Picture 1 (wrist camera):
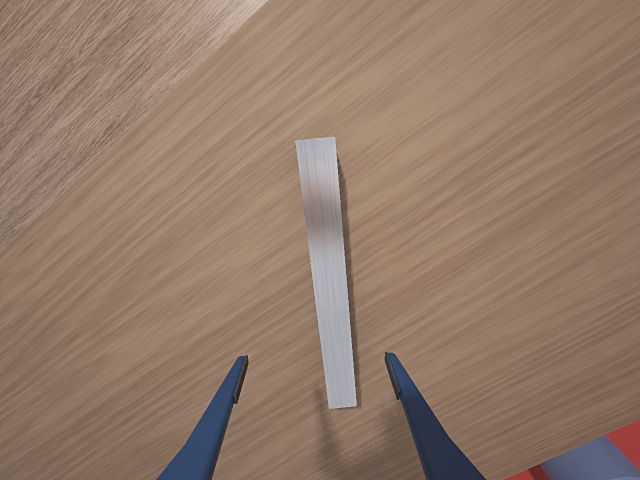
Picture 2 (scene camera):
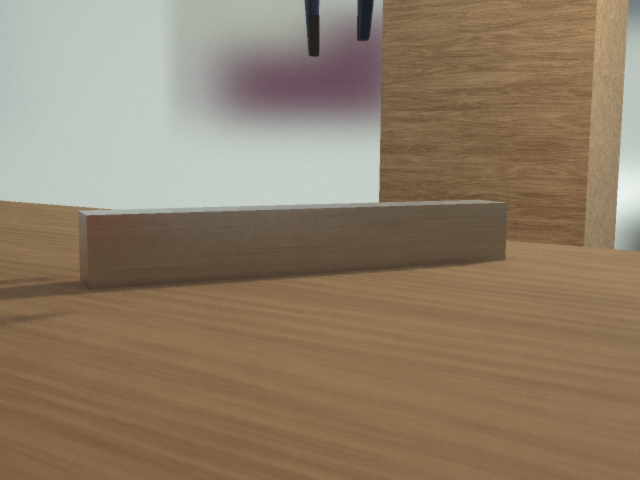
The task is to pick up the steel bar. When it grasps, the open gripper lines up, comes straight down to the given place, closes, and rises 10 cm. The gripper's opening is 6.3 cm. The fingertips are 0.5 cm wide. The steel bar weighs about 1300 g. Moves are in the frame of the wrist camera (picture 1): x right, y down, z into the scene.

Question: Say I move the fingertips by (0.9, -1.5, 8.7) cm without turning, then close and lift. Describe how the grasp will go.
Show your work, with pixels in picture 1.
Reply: Open fingertips: (288, 292) and (371, 290)
Their height above the table: 2.3 cm
Way in: clear.
The fingers overlap it by 0.9 cm from their tips.
Width at the pads: 2.4 cm
Once gripped, the pads press on it about 5° from head-on.
Weight: about 1300 g
Center of mass: (330, 286), 0.0 cm horizontally from the middle of where it's gripped
The pads can hold that.
Answer: It's held firmly, and lifts cleanly.

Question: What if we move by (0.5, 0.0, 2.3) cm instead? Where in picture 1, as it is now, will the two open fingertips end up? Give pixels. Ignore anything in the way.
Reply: (267, 341) and (383, 338)

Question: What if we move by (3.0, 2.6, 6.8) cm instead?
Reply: (315, 356) and (406, 354)
